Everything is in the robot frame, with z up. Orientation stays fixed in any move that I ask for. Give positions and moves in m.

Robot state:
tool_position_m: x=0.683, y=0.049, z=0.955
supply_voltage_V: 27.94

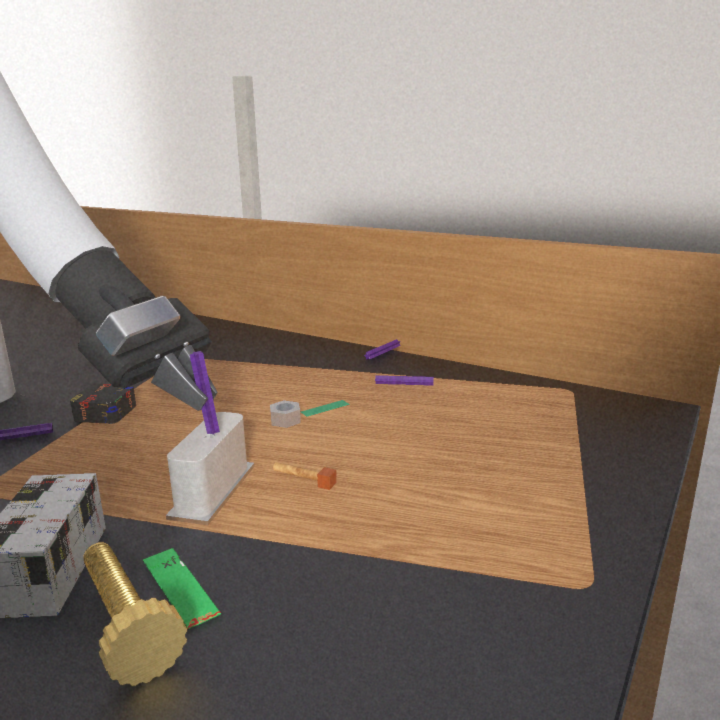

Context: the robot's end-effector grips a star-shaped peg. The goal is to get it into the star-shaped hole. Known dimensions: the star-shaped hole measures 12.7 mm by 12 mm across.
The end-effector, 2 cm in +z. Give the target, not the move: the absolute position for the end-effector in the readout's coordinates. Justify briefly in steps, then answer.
Now at x=0.683, y=0.049, z=0.955
Move by x=0.000, y=0.000, z=0.020
x: 0.683 + 0.000 = 0.683
y: 0.049 + 0.000 = 0.049
z: 0.955 + 0.020 = 0.975
Answer: x=0.683, y=0.049, z=0.975
